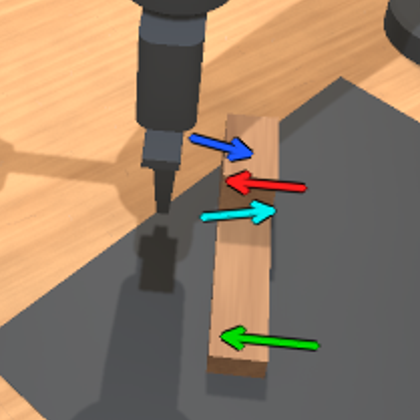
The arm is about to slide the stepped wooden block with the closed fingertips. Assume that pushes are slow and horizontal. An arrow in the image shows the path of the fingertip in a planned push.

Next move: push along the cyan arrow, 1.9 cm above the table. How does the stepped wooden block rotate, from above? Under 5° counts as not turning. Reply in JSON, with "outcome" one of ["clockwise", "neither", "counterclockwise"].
{"outcome": "neither"}
